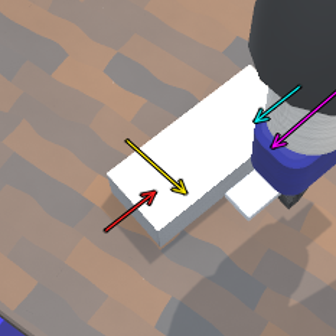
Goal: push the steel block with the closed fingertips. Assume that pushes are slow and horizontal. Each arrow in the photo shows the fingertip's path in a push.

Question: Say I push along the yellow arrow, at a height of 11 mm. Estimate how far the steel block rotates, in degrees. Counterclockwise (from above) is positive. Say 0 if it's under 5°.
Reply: 30
